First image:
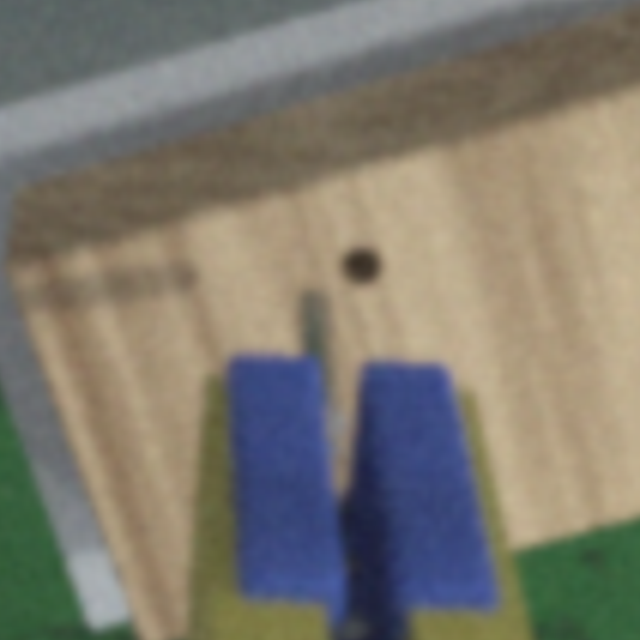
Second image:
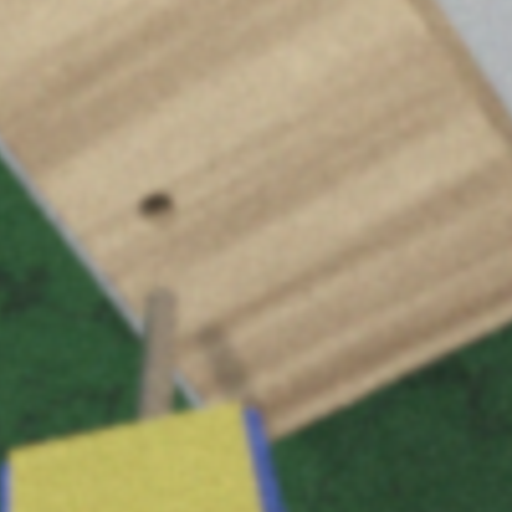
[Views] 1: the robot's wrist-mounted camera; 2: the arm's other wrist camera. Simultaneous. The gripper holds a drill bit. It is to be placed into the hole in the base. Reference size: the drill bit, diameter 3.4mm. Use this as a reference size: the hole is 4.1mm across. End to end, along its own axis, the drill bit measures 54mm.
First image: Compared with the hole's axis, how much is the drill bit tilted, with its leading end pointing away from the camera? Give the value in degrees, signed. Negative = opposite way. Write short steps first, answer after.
Leading end at (313, 304)
50 mm back along its center line: (341, 597)
If it were straight, that would be at (364, 609)
The difference has a component of 15.6 px closer to the camera
At about 12.63 px/mm, that's 15.6 / 12.63 = 1.2 mm
Its back end leans asin(1.2 / 50) = 1° that way, so its leading end points farther from the camera
Answer: 1
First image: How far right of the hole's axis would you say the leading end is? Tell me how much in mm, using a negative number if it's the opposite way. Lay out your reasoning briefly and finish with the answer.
Leading end at (313, 304), hole at (361, 266)
Gap along the axis ≈ 9.8 mm
Pushed straight in, it lands at (305, 260)
Its miss has a component of 53.3 px left
Scale that way ≈ 10.71 px/mm
Offset = 53.3 / 10.71 = 5.0 mm
Answer: -5.0
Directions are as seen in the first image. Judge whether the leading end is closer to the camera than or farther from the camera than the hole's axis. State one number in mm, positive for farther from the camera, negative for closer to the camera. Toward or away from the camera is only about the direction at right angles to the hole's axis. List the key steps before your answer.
The first image: leading end at (313, 304), hole at (361, 266)
The second image: leading end at (162, 298), hole at (157, 209)
Let g be the gap along the axis, d the offset away from the first image's camera, and s the offset to the right in the first image
s ≈ -5.0 mm
In the first image it looks 2.3 mm out along the axis: 0.41 g + 0.91 d + 0.03 s = 2.3
In the second image it looks 9.1 mm out along the axis: 0.47 g - 0.46 d - 0.75 s = 9.1
Solving: g = 9.7 mm, d = -1.7 mm
Answer: -1.7
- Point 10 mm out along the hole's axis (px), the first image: (371, 311)
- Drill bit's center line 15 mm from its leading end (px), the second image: (156, 381)
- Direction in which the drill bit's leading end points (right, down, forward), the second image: [0.11, -0.49, 0.86]
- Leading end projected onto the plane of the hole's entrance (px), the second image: (164, 252)
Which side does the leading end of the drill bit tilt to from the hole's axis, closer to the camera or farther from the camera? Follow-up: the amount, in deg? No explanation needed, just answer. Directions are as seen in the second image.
2° closer
